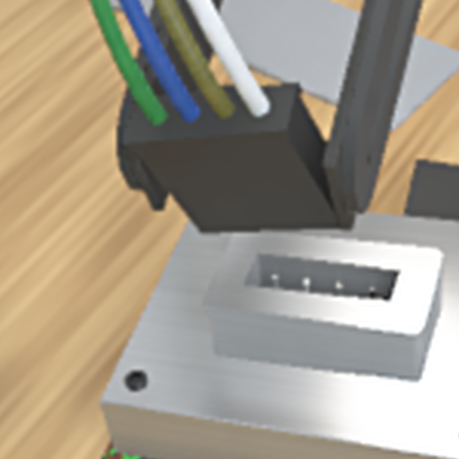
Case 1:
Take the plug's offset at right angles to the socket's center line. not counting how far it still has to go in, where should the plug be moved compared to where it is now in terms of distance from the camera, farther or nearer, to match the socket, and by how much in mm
nearer, 2.2 mm
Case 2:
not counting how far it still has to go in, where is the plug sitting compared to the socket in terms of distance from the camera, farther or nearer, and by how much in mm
farther, 2.2 mm
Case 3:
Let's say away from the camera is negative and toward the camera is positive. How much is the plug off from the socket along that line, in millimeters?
-2.2 mm
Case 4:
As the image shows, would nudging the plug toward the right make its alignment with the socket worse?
No
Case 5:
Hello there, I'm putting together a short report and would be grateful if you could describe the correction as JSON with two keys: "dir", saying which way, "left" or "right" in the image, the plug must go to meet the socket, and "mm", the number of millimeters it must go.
{"dir": "right", "mm": 6.7}
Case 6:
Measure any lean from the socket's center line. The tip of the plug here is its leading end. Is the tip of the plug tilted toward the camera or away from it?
away
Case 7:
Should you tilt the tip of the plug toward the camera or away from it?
toward
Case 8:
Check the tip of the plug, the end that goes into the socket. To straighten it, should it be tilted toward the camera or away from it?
Toward the camera
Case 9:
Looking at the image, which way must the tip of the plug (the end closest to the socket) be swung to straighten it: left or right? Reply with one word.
left
